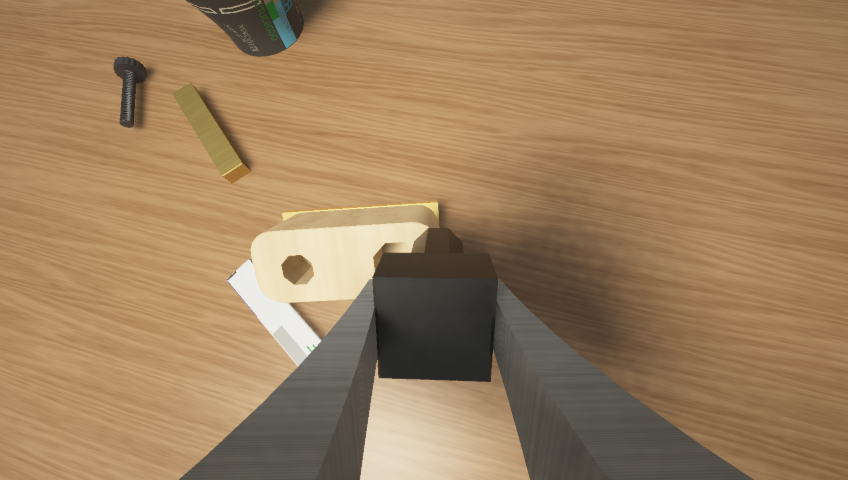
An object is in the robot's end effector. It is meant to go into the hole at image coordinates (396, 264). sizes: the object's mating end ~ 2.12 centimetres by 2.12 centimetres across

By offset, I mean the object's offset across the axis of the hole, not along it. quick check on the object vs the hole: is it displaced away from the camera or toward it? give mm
toward the camera, 13.1 mm

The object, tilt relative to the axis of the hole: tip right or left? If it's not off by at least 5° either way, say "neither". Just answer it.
neither

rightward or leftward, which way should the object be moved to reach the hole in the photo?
leftward

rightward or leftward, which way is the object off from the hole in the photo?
rightward

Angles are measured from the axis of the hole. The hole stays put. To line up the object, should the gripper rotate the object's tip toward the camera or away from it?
Rotate the tip 2° away from the camera.

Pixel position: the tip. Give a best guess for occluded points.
[438, 250]

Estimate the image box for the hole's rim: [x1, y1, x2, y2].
[373, 242, 420, 285]

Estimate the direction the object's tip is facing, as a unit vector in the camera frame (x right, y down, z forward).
[0.06, -0.33, 0.94]

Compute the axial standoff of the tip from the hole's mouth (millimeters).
8.1 mm

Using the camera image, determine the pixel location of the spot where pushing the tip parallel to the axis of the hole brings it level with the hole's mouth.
[437, 244]

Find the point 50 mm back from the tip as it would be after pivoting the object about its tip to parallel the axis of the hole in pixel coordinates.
[438, 303]

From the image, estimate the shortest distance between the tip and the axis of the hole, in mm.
22.1 mm
